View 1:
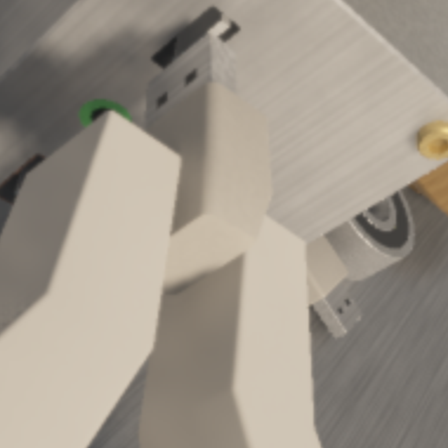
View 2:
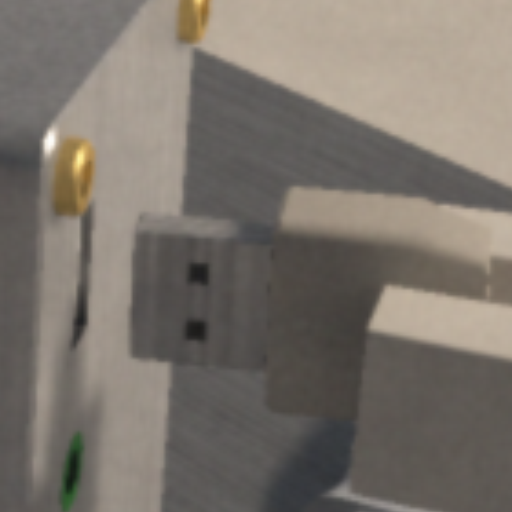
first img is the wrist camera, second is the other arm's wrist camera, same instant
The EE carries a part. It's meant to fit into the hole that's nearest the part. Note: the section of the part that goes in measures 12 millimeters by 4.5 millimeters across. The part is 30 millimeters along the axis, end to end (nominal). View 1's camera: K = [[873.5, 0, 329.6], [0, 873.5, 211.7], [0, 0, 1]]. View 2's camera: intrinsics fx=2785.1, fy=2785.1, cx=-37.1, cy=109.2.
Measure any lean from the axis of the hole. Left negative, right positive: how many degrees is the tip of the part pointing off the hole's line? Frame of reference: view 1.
-5°
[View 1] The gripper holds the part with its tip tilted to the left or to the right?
The tip is tilted to the left.
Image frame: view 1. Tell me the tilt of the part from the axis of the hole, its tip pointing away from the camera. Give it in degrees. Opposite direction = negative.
-1
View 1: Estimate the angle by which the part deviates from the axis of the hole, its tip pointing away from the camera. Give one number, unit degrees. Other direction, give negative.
-1
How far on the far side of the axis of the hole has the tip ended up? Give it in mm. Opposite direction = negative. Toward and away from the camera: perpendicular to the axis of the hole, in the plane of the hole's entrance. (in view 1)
0.0
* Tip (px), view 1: [190, 66]
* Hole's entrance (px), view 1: [195, 43]
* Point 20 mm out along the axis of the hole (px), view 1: [179, 153]
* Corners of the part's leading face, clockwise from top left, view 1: [146, 83], [209, 30], [236, 50], [173, 100]
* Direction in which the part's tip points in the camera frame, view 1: [-0.09, -0.78, 0.62]
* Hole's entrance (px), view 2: [82, 275]
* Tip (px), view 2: [134, 285]
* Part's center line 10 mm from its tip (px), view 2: [250, 296]
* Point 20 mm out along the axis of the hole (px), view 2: [311, 312]
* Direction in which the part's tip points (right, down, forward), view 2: [-0.98, -0.08, 0.20]
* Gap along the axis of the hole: 4.7 mm
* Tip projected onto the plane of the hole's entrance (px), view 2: [82, 276]
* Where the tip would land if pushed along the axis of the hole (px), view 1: [193, 43]
